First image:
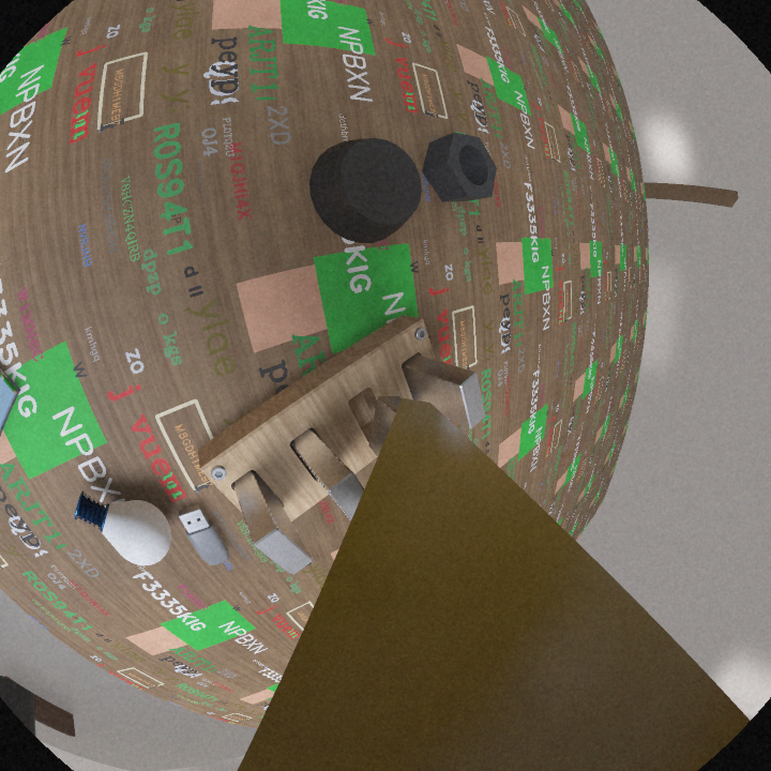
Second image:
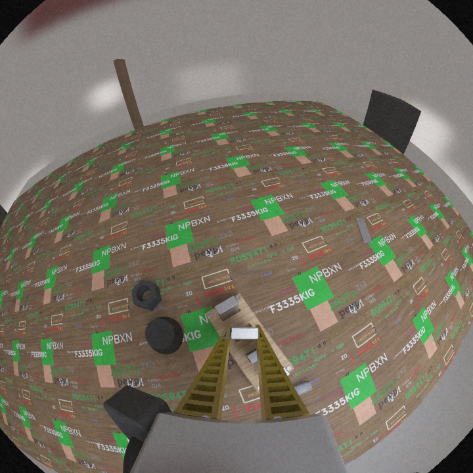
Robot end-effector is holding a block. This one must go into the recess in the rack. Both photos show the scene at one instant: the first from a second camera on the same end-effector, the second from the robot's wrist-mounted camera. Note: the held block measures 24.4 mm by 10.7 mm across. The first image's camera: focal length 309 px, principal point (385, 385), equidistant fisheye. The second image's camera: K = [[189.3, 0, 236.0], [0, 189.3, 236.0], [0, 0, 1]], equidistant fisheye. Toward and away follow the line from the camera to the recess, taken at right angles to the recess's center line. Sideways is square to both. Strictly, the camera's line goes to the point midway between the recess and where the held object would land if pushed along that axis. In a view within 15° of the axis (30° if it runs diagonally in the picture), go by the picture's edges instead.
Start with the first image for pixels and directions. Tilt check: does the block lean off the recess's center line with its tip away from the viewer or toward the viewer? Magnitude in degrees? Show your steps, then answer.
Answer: Tip at (383, 421)
10 mm back along its center line: (393, 432)
If it were straight, that would be at (396, 430)
The difference has a component of 1.4 px toward the viewer
At about 1.74 px/mm, that's 1.4 / 1.74 = 0.8 mm
Its tail end leans asin(0.8 / 10) = 5° that way, so its tip points away from the viewer
Final answer: Away, 5 deg

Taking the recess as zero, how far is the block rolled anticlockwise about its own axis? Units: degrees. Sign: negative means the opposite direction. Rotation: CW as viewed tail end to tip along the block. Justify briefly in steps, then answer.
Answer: Across its tip, its midline runs from (378, 444) to (388, 397)
Matched to the recess, that would run from (392, 440) to (373, 401)
So it's rolled about 34° clockwise
Final answer: -34

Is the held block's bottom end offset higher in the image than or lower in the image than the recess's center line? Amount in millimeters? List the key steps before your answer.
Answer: Tip at (383, 421), recess at (369, 415)
Gap along the axis ≈ 11.2 mm
Pushed straight in, it lands at (370, 413)
Its miss has a component of 2.8 px toward the top of the picture
Scale that way ≈ 2.14 px/mm
Offset = 2.8 / 2.14 = 1.3 mm
Final answer: Higher, 1.3 mm

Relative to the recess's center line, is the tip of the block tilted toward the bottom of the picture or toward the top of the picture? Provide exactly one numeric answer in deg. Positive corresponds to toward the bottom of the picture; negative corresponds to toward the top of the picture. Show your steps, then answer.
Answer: Tip at (383, 421)
10 mm back along its center line: (393, 432)
If it were straight, that would be at (396, 430)
The difference has a component of 3.4 px toward the bottom of the picture
At about 2.42 px/mm, that's 3.4 / 2.42 = 1.4 mm
Its tail end leans asin(1.4 / 10) = 8° that way, so its tip points toward the top of the picture
Final answer: -8

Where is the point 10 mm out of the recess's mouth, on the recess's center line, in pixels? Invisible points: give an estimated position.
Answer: (381, 423)

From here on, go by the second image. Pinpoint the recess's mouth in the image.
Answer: (243, 332)

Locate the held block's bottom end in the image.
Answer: (241, 331)

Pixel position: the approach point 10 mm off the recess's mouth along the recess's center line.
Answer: (242, 331)

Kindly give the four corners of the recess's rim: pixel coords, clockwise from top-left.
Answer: (230, 333), (249, 322), (255, 330), (236, 342)

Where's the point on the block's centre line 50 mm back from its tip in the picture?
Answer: (244, 333)

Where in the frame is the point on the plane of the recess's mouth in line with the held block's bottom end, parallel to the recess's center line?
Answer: (241, 332)
